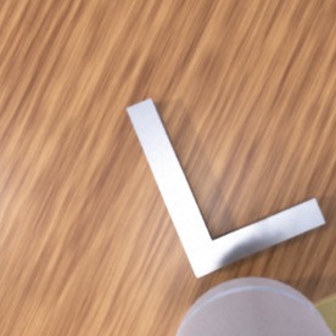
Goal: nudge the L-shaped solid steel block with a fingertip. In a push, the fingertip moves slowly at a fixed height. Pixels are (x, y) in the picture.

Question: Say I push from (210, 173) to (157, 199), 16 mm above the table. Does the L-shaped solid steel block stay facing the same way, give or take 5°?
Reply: No
